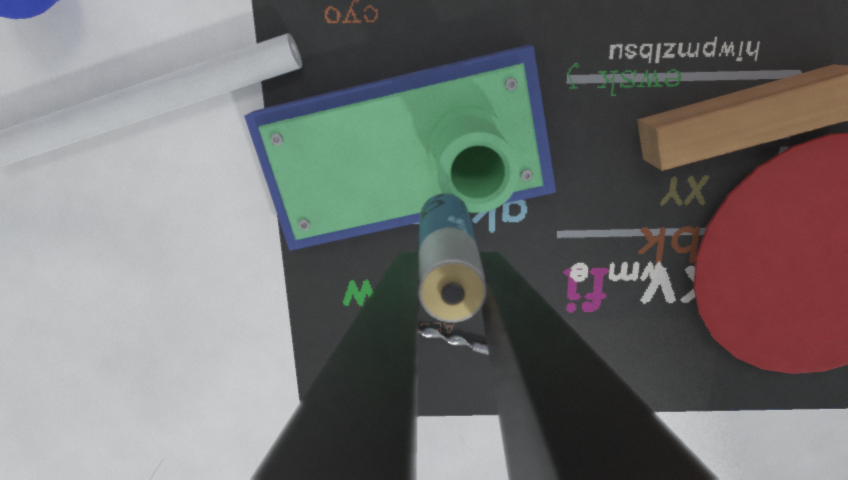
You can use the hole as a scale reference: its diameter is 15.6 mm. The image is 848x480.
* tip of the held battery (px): (444,216)
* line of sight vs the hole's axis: 15 deg
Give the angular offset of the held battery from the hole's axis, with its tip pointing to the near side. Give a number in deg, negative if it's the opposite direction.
0
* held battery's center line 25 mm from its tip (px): (447,248)
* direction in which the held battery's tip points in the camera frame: [0.00, -0.35, 0.94]
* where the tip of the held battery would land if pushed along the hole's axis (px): (444,215)
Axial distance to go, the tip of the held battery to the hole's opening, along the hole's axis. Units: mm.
Can't tell exactly when looking along the axis: roughly 0 to 14 mm. A side view would settle it.
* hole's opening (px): (478,173)
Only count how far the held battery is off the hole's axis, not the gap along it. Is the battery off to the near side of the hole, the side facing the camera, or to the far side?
far
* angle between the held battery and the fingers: 0 deg
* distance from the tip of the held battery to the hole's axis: 16 mm
